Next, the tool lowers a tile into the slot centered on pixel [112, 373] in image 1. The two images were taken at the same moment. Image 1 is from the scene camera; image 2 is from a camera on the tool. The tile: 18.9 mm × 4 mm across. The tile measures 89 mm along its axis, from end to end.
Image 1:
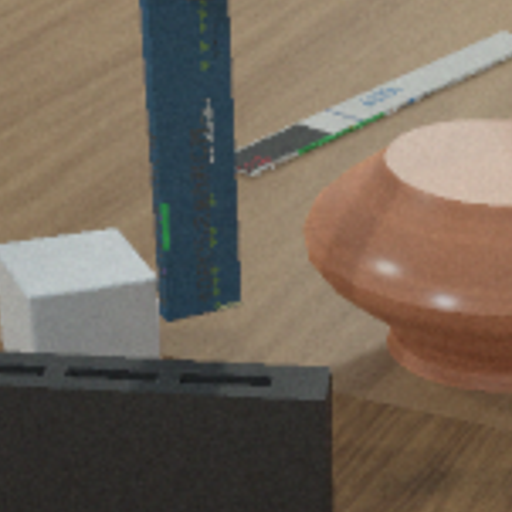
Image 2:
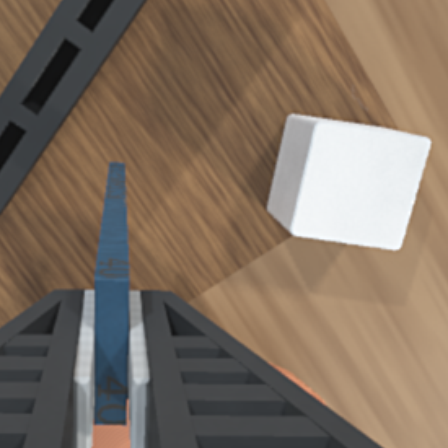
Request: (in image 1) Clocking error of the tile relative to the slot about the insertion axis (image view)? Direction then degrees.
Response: CCW 35 deg
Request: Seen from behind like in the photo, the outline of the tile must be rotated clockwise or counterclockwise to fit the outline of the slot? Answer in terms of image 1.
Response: clockwise
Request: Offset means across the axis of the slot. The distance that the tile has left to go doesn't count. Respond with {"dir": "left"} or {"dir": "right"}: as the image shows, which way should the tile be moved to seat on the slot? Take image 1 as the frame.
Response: {"dir": "left"}
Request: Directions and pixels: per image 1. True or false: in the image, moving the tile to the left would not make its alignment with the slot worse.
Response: True
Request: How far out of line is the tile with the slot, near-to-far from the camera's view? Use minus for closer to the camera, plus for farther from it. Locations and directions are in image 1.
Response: +28.3 mm
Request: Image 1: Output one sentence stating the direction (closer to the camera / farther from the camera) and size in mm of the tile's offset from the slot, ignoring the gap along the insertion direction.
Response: The tile is 28.3 mm farther from the camera.
